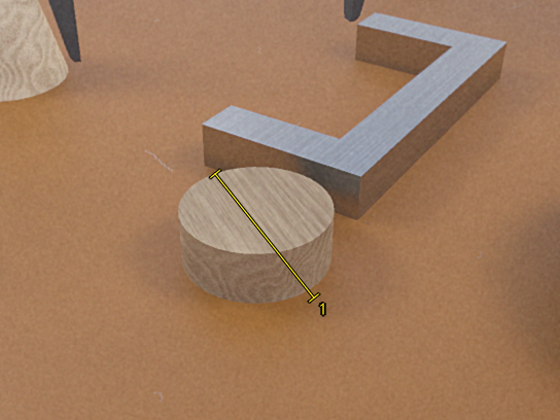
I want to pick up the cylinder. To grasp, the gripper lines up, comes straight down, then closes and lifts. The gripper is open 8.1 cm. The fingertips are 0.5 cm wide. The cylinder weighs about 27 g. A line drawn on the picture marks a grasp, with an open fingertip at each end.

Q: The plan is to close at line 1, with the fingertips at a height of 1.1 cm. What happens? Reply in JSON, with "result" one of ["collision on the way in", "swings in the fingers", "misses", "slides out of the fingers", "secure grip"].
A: {"result": "secure grip"}
